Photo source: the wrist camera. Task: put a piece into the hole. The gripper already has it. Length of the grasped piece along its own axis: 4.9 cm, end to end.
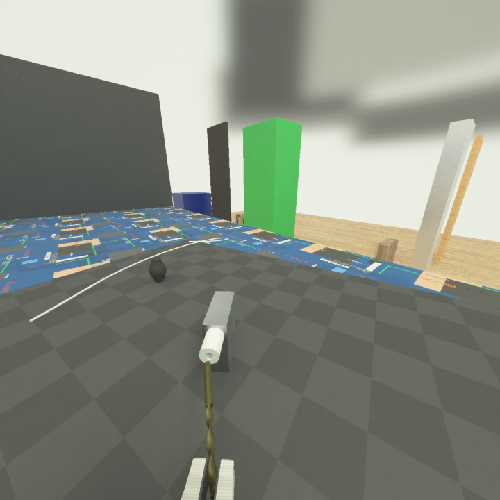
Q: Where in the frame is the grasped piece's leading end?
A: (207, 363)
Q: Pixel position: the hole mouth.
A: (209, 356)
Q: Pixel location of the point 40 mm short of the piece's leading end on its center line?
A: (211, 460)
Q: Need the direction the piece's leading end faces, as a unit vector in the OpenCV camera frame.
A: [-0.24, -0.33, 0.91]
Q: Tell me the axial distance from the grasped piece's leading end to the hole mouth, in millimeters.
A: 4.3 mm
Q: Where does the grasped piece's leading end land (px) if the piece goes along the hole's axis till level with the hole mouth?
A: (209, 356)
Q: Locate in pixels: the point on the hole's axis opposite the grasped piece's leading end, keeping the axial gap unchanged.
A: (207, 363)
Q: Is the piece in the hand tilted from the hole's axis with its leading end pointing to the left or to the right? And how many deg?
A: Left, 16°
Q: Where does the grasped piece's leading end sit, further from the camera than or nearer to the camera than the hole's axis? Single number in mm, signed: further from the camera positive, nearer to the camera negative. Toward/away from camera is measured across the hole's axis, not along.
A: 0.0
